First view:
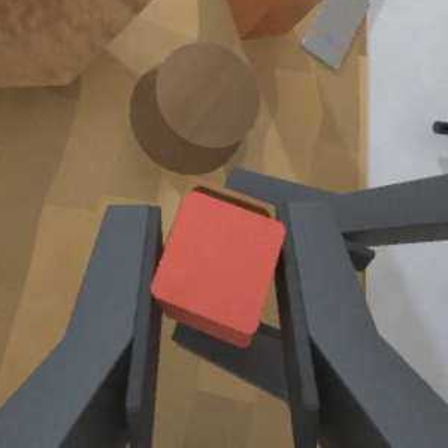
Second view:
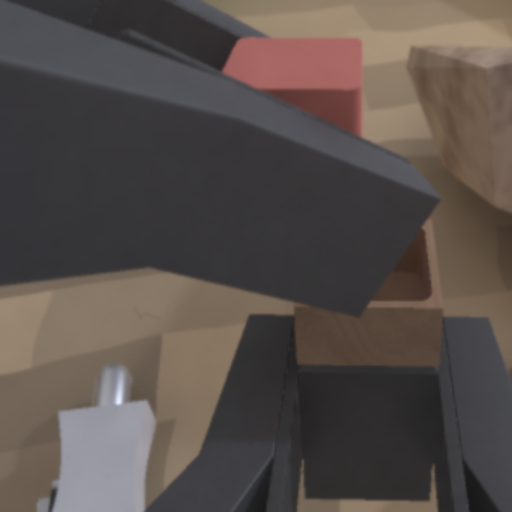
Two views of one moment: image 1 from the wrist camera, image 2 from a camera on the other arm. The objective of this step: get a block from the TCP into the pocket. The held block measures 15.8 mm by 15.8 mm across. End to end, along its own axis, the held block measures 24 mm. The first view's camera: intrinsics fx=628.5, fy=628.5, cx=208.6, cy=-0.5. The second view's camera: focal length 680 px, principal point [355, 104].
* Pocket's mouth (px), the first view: [219, 238]
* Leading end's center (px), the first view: [219, 284]
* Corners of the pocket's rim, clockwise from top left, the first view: [194, 183], [273, 211], [246, 299], [162, 266]
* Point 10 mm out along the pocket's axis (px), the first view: [219, 226]
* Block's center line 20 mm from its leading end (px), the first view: [219, 263]
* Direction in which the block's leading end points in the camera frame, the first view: [0.01, 0.54, 0.84]
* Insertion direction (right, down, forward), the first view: [0.01, 0.54, 0.84]
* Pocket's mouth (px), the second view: [368, 259]
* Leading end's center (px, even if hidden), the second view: [301, 226]
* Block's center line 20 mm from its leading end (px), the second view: [295, 88]
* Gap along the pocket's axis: 8 mm
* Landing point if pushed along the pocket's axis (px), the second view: [303, 273]
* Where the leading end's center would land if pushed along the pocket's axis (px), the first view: [219, 291]
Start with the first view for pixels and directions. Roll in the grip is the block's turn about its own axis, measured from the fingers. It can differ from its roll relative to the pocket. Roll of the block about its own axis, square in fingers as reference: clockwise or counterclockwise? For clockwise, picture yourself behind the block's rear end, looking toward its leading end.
Clockwise
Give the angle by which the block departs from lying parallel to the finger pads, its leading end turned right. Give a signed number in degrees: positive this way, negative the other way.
0
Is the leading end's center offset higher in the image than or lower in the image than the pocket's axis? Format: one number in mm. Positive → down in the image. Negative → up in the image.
9
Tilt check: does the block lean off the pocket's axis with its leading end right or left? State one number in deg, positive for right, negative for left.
0
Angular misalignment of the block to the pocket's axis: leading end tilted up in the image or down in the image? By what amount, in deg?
0 degrees
